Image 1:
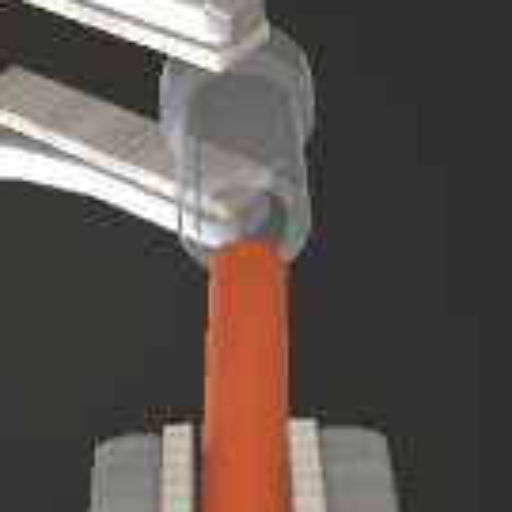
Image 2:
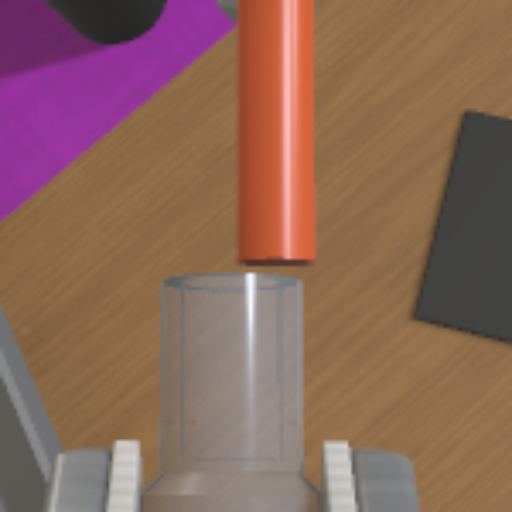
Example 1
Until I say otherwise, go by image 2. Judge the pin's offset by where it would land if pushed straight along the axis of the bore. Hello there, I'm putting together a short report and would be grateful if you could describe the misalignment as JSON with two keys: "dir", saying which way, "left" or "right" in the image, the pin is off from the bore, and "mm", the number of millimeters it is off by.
{"dir": "right", "mm": 4}
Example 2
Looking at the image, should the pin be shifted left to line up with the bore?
Yes
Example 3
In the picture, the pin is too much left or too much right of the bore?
Too much right
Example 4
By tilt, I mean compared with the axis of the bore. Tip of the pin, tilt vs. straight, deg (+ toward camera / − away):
-2°
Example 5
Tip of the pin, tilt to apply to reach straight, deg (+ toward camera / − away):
2°
